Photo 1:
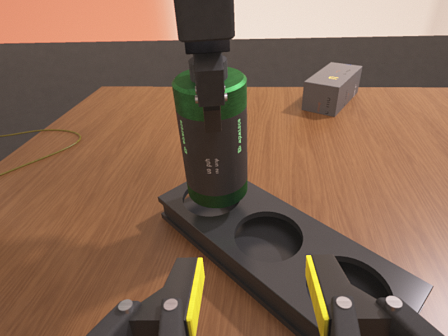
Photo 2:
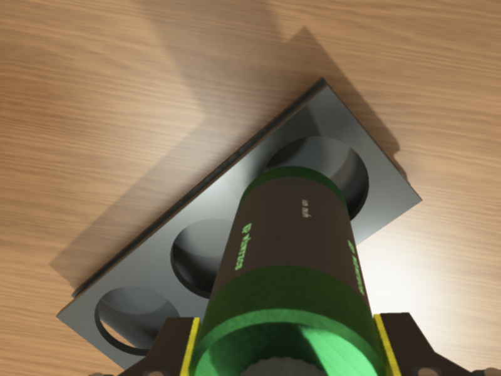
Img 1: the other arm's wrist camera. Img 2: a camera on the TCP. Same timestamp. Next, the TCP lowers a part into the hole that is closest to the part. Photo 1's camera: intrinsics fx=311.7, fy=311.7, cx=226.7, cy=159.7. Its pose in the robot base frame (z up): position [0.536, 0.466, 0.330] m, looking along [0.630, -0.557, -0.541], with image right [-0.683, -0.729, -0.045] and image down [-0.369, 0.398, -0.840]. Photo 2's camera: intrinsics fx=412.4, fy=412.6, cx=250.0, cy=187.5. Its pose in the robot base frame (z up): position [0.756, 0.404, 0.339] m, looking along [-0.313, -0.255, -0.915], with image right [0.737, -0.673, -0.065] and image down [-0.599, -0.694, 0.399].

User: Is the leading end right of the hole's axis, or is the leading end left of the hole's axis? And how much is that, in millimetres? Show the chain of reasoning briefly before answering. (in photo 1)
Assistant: Leading end at (217, 189), hole at (211, 196)
Gap along the axis ≈ 16.9 mm
Pushed straight in, it lands at (219, 204)
Its miss has a component of 6.7 px right
Scale that way ≈ 1.1 px/mm
Offset = 6.7 / 1.1 = 6.1 mm
Final answer: 6.1 mm right
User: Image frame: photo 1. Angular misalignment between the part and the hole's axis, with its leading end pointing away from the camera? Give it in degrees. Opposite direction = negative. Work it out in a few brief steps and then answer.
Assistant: If it were straight, the part would be seen about 52° from end-on
It's seen about 49° from end-on
Its tail end leans 52 - 49 = 3° toward the camera, so its leading end points away from the camera
Final answer: 3
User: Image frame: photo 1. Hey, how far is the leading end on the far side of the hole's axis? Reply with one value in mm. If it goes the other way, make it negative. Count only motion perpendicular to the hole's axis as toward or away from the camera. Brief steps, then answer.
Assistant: Photo 1: leading end at (217, 189), hole at (211, 196)
Photo 2: leading end at (292, 214), hole at (314, 187)
Let g be the gap along the axis, d the offset away from photo 1's camera, and s the offset to the right in photo 1
s ≈ 6.0 mm
In photo 1 it looks 5.5 mm out along the axis: 0.78 g + 0.63 d - 0.01 s = 5.5
In photo 2 it looks -12.7 mm across the axis (right is positive): 0.99 d - 0.16 s = -12.7
Solving: g = 16.7 mm, d = -11.9 mm
Final answer: -11.9
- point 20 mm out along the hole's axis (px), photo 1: (210, 178)
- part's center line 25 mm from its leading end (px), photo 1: (216, 165)
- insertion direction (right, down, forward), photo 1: [0.05, 0.84, 0.54]
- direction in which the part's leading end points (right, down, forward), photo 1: [0.04, 0.81, 0.58]
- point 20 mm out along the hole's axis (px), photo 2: (317, 205)
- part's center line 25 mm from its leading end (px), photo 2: (291, 242)
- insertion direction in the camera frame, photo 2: [0.06, -0.40, 0.91]
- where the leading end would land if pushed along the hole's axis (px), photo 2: (291, 199)
